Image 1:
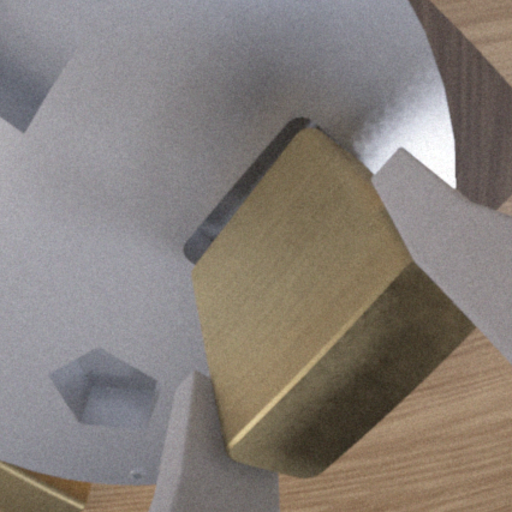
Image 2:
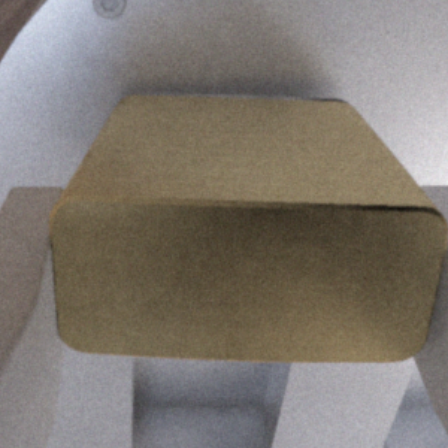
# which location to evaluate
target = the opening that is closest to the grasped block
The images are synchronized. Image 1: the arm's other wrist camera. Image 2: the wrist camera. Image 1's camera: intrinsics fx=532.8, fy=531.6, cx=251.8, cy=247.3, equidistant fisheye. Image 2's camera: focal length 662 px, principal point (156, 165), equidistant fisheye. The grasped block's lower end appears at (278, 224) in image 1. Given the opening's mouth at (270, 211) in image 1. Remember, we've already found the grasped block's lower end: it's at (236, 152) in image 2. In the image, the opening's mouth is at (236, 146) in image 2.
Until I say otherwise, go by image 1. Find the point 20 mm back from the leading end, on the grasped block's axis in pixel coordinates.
(303, 275)

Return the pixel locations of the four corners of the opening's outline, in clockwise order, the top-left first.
(298, 109), (369, 168), (245, 298), (176, 252)

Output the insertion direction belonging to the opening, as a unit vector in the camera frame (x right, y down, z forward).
[0.00, -0.48, 0.87]

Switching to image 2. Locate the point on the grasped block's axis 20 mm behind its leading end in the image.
(240, 192)

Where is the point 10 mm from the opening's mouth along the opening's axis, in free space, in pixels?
(242, 172)

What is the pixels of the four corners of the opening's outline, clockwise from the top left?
(117, 91), (357, 99), (340, 195), (117, 191)

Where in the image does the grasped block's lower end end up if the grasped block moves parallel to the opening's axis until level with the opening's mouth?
(233, 138)

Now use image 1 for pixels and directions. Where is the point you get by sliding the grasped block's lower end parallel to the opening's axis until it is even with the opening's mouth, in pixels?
(277, 213)

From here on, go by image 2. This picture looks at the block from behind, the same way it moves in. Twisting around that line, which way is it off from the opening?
Counterclockwise.

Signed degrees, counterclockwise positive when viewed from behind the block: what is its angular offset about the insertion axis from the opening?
+1.6

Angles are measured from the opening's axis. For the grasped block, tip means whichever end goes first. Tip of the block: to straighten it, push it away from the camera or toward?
Toward

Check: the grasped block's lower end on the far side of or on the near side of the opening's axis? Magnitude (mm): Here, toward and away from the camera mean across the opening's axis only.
1.7 mm to the near side

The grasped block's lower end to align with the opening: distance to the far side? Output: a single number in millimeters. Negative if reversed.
1.7
